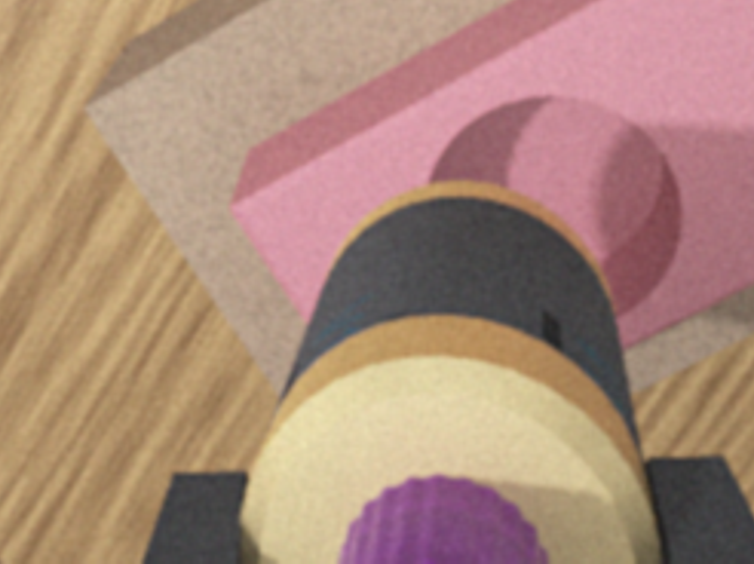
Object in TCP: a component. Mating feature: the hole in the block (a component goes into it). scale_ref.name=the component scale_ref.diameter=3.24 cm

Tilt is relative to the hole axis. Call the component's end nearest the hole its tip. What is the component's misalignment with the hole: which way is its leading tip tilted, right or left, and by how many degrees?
Right, 2 degrees

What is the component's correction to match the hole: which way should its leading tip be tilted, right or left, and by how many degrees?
Left, 2 degrees

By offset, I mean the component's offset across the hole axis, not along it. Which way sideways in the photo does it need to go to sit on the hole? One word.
right

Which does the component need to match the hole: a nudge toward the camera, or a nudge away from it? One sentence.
It needs a nudge away from the camera.

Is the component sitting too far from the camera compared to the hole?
No

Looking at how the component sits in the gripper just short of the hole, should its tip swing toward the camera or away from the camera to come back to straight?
Its tip should swing 9° toward the camera.

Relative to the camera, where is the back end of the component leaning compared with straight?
Toward the camera
